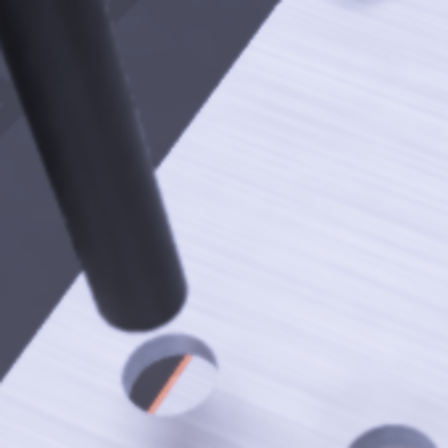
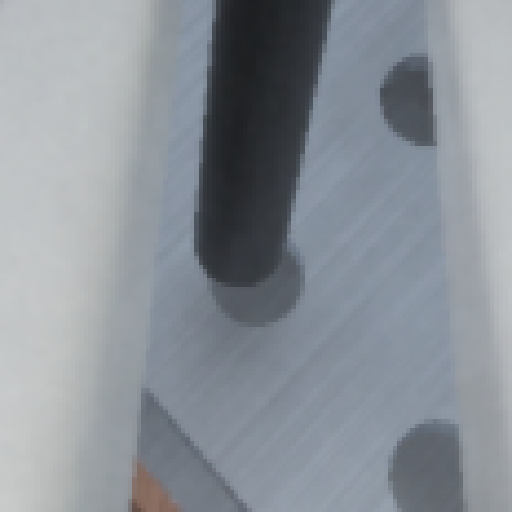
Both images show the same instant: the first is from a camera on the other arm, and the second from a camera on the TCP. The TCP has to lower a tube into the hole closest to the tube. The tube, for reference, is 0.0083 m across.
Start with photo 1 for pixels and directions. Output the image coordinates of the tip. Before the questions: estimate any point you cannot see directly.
(141, 293)
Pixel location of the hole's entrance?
(169, 373)
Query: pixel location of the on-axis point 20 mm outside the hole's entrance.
(128, 245)
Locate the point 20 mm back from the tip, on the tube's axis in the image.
(96, 158)
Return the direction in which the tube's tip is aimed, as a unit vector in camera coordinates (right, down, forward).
[0.04, 0.52, 0.85]
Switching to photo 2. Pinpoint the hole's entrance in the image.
(256, 274)
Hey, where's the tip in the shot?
(239, 237)
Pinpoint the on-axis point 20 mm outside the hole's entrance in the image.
(260, 199)
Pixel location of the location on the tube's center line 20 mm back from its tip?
(251, 156)
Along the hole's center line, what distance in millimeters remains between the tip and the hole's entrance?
11 mm
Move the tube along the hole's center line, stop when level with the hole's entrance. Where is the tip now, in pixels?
(238, 276)
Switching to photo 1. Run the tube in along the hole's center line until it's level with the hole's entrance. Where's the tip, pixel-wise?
(163, 359)
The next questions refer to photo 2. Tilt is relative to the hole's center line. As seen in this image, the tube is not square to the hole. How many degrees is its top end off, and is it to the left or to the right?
2.0 degrees, to the right
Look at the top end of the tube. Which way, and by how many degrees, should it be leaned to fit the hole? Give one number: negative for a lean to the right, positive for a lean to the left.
+2.0°
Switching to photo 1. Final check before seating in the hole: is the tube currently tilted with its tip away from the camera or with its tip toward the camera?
It is tilted with its tip 2.0° away from the camera.
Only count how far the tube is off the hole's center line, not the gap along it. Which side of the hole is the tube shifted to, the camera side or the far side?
The far side, 2 mm.
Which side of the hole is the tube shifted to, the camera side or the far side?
The far side, 2 mm.
